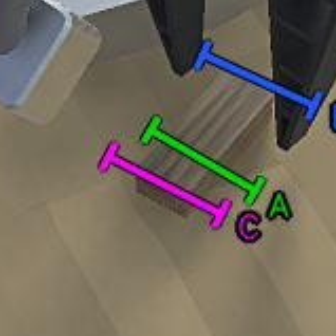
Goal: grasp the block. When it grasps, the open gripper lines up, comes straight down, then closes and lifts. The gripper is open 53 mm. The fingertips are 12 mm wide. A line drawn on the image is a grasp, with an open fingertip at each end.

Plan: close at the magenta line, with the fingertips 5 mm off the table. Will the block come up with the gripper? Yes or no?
Yes
